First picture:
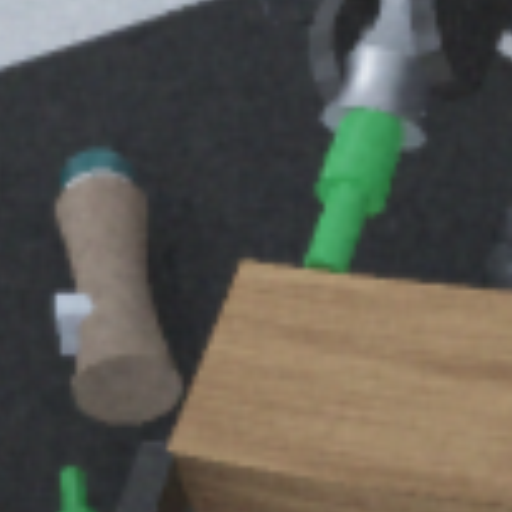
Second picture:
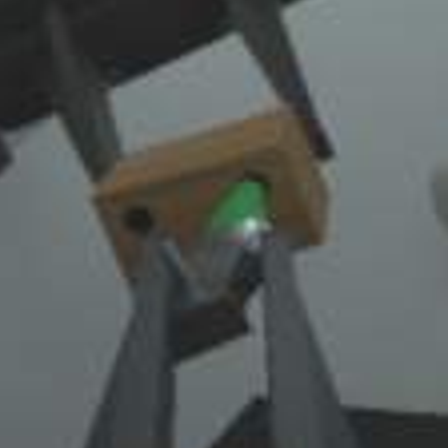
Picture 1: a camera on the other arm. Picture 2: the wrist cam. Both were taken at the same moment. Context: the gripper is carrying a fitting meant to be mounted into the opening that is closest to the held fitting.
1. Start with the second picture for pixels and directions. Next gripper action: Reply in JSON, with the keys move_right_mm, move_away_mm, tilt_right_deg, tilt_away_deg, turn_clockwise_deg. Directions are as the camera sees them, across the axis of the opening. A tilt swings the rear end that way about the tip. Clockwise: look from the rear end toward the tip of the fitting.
{"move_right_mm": 0.1, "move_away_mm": 0.0, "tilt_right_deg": 0, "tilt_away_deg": -1, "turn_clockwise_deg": 10}
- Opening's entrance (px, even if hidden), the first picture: (314, 300)
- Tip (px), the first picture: (323, 273)
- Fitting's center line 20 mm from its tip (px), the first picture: (364, 155)
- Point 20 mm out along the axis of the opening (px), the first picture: (354, 177)
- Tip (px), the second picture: (250, 194)
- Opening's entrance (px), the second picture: (253, 186)
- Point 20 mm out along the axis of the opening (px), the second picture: (239, 226)
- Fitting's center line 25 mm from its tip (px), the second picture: (231, 248)
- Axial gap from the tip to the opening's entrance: 4 mm
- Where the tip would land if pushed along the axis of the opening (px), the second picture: (252, 186)
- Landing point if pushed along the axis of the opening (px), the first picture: (314, 300)
